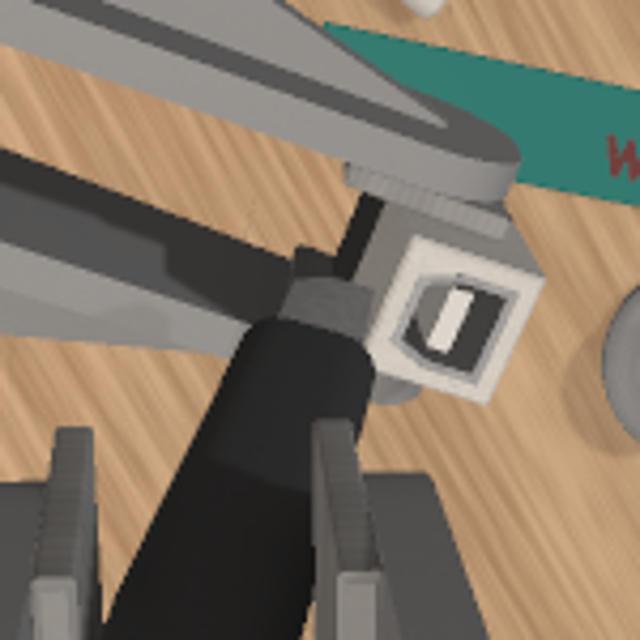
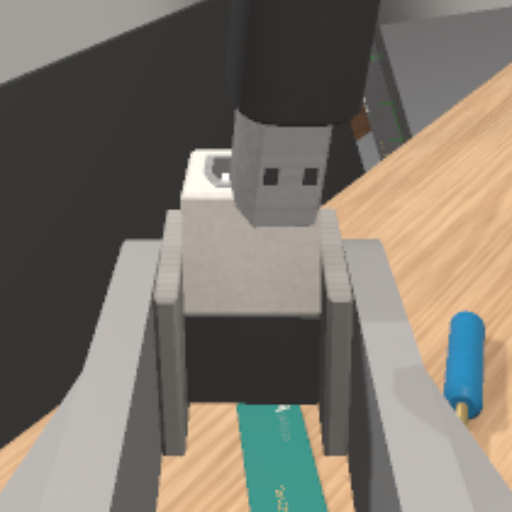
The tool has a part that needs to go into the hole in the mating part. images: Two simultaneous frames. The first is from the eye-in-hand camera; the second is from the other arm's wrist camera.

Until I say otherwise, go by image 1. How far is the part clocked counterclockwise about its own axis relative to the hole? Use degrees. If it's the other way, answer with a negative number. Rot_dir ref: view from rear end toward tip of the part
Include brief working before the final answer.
Across its tip, its midline runs from [289, 305] to [366, 326]
Matched to the hole, that would run from [291, 299] to [364, 332]
So it's rolled about 10° counterclockwise
Answer: 10
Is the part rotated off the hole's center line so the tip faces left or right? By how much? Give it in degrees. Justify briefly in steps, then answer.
Tip at [328, 315]
30 mm back along its center line: [257, 499]
If it were straight, that would be at [369, 502]
The difference has a component of 106.9 px left
At about 13.77 px/mm, that's 106.9 / 13.77 = 7.8 mm
Its rear end leans asin(7.8 / 30) = 15° that way, so its tip points right
Answer: 15° right
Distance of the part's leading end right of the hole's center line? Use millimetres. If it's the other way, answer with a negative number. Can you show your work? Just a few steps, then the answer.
Tip at [328, 315], hole at [451, 324]
Gap along the axis ≈ 1.2 mm
Pushed straight in, it lands at [326, 310]
Its miss has a component of 114.9 px left
Scale that way ≈ 10.83 px/mm
Offset = 114.9 / 10.83 = 10.6 mm
Answer: -10.6
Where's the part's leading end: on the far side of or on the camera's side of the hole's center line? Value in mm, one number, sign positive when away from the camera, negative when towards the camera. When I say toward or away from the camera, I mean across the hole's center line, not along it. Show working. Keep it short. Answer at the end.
Image 1: tip at [328, 315], hole at [451, 324]
Image 2: tip at [276, 202], hole at [251, 170]
Let g be the gap along the axis, d the offset away from image 1's camera, and s the offset to the right in image 1
s ≈ -10.6 mm
In image 1 it looks -4.6 mm out along the axis: 0.48 g + 0.88 d + 0.07 s = -4.6
In image 2 it looks -3.0 mm out along the axis: 0.93 g + 0.22 d + 0.29 s = -3.0
Solving: g = 1.3 mm, d = -5.1 mm
Answer: -5.1
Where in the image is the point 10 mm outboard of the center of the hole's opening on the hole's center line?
[472, 376]
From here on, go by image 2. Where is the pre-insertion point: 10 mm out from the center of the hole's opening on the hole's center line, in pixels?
[250, 80]
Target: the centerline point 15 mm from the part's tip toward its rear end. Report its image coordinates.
[294, 62]
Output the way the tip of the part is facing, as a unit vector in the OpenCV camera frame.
[-0.08, 0.89, 0.45]
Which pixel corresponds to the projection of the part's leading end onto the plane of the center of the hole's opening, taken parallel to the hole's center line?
[276, 214]
